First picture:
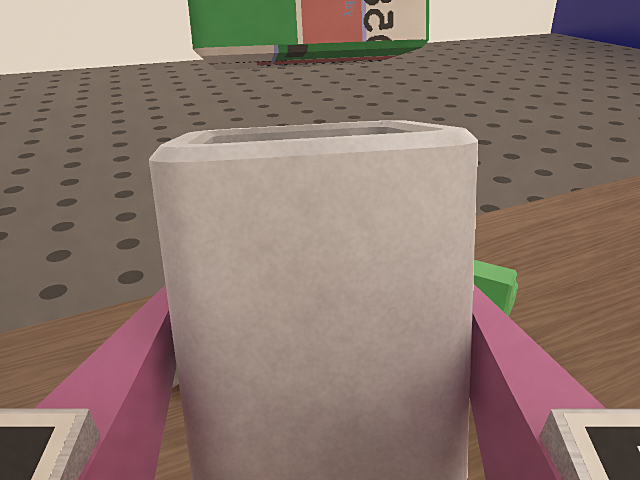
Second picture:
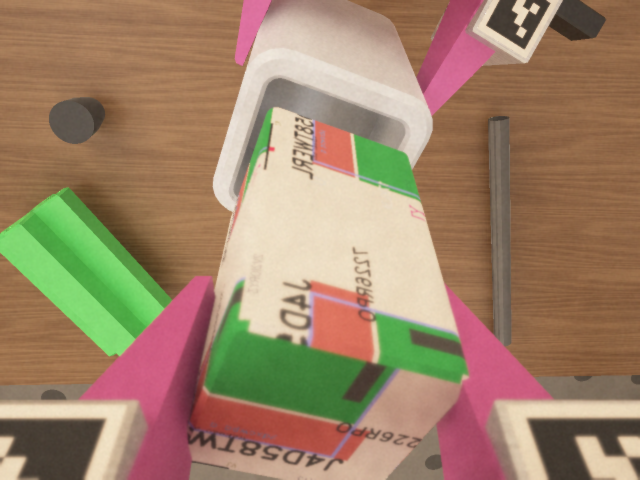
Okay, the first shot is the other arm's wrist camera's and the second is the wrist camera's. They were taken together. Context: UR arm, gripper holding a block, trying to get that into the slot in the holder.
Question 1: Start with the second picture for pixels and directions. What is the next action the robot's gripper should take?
It's lined up and straight, so push it straight in.
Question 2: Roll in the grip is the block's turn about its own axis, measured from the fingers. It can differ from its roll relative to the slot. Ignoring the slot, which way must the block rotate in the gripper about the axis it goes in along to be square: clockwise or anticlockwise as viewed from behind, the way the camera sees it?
anticlockwise
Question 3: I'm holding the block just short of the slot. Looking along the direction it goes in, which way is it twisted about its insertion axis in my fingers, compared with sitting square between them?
Clockwise
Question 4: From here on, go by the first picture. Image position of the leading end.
(304, 60)
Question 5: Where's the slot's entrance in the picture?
(308, 130)
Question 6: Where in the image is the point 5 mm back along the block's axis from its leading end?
(302, 25)
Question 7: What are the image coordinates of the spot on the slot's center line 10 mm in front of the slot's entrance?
(304, 64)
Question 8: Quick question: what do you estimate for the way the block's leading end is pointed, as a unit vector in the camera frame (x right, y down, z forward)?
[0.05, 0.96, 0.26]
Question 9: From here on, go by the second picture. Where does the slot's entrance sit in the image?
(316, 164)
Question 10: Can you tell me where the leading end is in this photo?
(316, 189)
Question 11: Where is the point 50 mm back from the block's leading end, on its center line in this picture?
(315, 380)
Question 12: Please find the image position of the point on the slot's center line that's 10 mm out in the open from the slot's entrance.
(316, 187)
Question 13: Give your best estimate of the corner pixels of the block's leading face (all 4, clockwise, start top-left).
(273, 107), (405, 155), (351, 255), (233, 220)
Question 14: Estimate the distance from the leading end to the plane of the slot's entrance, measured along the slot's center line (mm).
10.6 mm
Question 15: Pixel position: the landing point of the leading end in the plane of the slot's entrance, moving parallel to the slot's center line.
(316, 164)
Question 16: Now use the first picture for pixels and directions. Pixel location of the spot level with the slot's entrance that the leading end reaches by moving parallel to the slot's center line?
(308, 130)
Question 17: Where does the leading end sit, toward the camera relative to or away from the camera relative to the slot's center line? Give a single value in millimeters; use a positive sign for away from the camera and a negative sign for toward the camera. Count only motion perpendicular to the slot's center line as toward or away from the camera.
+0.1
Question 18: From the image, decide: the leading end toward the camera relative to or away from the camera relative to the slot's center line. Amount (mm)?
away, 0.1 mm
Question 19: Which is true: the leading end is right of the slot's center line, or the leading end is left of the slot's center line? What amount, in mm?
0.0 mm
